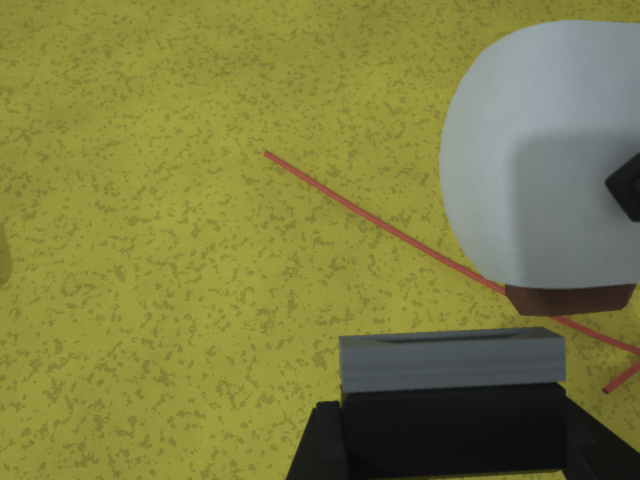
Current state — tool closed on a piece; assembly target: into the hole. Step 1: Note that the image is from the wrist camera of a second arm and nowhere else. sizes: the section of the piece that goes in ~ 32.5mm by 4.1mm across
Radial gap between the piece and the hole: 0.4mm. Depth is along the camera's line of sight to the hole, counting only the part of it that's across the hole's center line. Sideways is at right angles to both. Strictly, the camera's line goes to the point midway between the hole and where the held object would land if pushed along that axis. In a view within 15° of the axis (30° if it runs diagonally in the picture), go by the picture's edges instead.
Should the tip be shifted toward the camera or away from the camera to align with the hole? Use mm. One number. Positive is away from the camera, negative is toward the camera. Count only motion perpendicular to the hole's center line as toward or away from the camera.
-16.3

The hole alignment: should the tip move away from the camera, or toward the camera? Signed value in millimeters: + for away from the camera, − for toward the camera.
-16.3

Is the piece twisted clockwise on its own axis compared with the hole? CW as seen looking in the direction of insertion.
no

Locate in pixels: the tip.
(580, 311)

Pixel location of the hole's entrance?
(447, 336)

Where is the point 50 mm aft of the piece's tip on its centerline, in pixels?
(578, 68)

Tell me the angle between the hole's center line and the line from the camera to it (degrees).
76 degrees

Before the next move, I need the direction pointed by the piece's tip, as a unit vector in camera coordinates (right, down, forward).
[0.04, 1.00, 0.05]

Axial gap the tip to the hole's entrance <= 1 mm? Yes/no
no

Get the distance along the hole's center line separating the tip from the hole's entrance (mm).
2.6 mm
